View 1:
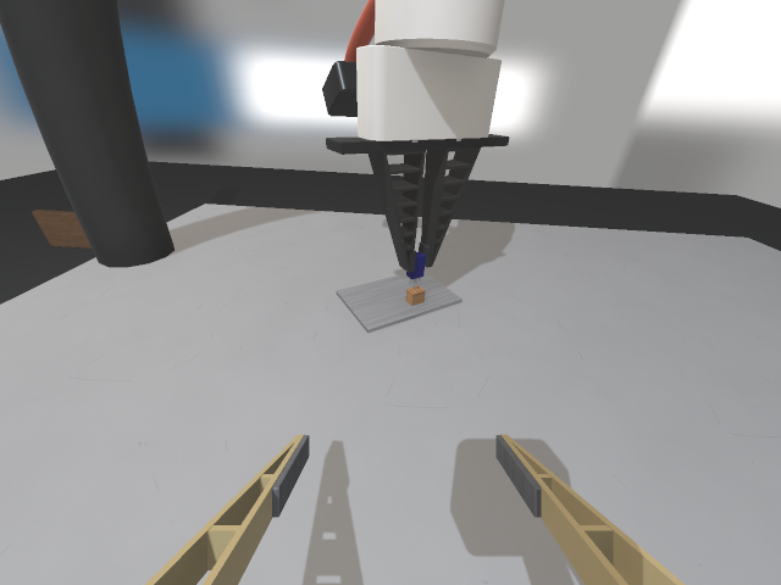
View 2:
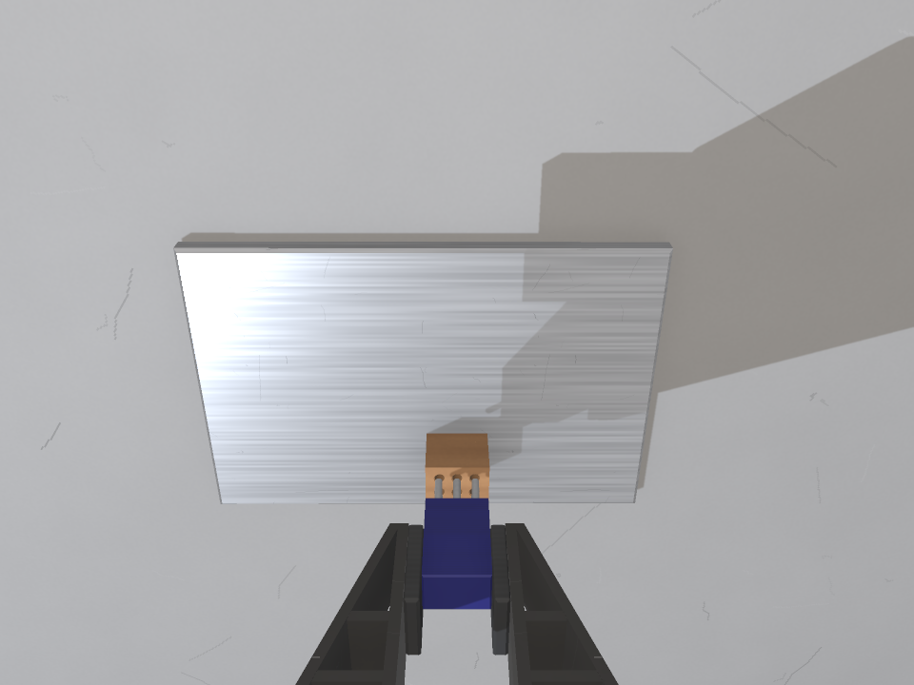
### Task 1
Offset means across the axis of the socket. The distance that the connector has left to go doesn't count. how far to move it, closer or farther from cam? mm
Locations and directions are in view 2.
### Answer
farther, 3 mm
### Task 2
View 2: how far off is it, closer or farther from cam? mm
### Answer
closer, 3 mm
